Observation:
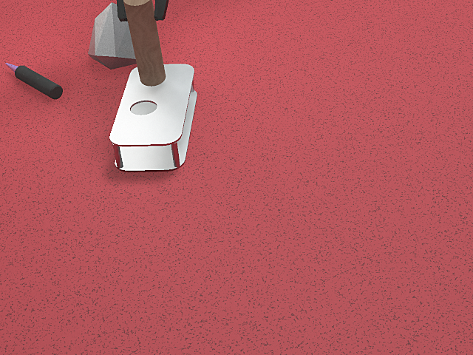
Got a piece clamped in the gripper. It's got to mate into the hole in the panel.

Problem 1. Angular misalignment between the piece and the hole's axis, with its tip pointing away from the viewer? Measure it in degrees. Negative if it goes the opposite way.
10
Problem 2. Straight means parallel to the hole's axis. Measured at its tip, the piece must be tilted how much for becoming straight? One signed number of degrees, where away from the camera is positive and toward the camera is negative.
-10°
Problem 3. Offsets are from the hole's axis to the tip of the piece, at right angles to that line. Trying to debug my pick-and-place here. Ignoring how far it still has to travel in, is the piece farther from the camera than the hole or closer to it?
Farther
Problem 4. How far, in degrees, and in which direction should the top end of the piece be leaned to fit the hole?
2° to the right
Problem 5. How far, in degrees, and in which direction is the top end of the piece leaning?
2° to the left
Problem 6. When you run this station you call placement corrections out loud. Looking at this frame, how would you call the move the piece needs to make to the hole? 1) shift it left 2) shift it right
1
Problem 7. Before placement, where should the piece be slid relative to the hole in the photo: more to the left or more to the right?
It should be slid more to the left.
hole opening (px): [143, 107]
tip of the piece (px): [152, 77]
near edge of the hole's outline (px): [144, 114]
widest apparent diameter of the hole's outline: 27 px
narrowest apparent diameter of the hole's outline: 14 px
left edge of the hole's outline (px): [129, 109]
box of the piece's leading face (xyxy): [140, 69, 165, 86]
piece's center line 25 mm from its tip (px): [148, 54]
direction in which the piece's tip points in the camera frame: [0.07, 0.66, 0.75]
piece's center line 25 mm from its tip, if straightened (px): [148, 51]
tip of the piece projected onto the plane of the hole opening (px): [153, 82]
